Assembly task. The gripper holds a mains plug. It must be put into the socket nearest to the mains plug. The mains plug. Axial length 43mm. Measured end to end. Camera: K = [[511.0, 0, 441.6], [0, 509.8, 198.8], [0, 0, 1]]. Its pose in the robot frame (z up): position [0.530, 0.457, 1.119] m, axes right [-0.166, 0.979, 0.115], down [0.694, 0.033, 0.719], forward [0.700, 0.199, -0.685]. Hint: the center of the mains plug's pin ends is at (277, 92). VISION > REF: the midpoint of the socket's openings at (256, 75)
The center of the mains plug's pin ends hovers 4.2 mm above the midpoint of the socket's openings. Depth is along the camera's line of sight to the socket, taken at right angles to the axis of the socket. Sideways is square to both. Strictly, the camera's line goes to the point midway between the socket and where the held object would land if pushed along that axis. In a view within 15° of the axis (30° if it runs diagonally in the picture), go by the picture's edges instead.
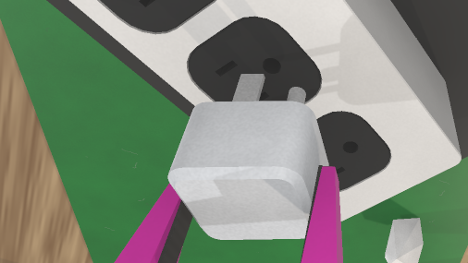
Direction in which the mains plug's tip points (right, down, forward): [-0.02, -0.81, 0.59]
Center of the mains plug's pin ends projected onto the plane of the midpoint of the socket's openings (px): (279, 83)
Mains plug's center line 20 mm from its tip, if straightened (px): (269, 135)
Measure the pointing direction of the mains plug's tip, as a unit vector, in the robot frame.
[-0.14, 0.07, -0.99]
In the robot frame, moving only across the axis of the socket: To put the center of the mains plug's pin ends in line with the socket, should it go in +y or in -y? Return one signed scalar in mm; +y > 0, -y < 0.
-6
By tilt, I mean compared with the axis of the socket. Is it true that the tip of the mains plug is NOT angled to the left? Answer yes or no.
yes
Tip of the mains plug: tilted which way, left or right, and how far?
2° to the right
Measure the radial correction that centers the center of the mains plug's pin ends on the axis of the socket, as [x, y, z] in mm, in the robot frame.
[-2.2, -6.2, 0.0]
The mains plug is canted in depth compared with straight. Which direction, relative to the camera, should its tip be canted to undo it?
Away from the camera
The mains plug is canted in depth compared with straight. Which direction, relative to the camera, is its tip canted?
Toward the camera
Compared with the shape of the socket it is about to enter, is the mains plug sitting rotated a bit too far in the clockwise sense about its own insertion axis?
Yes
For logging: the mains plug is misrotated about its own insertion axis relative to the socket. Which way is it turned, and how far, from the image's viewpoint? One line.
clockwise 29 degrees
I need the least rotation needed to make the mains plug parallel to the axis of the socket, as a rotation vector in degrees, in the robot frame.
[-4, -8, 0]
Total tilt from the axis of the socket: 9°
